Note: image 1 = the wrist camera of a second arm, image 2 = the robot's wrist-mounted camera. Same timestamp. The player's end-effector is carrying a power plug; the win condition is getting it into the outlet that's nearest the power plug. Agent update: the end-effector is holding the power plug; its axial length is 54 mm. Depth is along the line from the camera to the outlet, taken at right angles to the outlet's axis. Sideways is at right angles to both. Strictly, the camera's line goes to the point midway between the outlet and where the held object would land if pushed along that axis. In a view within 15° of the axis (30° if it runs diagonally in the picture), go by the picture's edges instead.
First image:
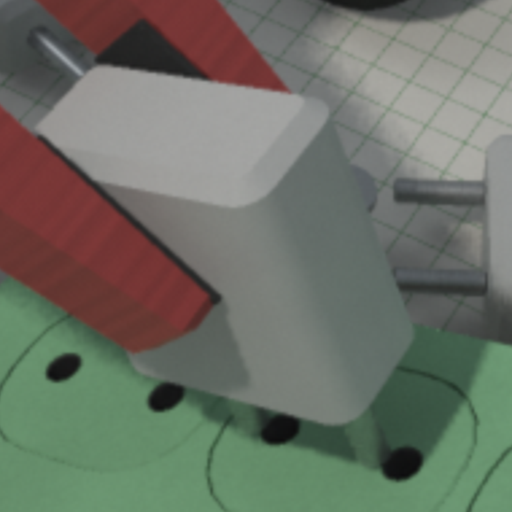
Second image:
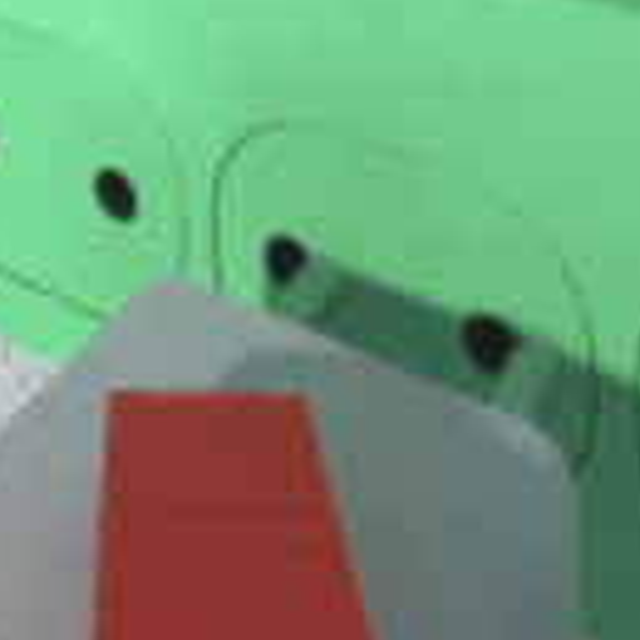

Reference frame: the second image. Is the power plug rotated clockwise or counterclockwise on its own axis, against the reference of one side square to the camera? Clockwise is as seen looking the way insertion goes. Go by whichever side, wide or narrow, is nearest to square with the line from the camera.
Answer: counterclockwise

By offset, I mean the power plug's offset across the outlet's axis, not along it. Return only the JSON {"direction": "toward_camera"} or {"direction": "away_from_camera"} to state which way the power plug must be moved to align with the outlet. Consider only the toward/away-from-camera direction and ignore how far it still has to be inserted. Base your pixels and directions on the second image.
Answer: {"direction": "away_from_camera"}

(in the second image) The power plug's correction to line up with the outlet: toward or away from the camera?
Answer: Away

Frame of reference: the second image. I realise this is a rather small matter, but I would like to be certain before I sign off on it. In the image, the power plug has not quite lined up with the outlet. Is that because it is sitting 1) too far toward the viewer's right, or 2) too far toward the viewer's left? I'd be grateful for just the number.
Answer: 1
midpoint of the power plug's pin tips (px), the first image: (314, 439)
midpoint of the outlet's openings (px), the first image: (340, 446)
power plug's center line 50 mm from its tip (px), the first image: (178, 149)
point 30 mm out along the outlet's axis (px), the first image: (266, 283)
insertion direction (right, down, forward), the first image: [0.26, 0.72, 0.64]
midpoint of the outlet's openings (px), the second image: (386, 303)
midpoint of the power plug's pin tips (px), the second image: (427, 319)
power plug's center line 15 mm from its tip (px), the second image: (354, 429)
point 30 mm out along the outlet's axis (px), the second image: (212, 537)
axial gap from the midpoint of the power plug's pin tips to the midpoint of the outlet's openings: 0.2 mm
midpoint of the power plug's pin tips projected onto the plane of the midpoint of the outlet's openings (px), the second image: (428, 318)
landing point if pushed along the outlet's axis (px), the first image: (314, 440)
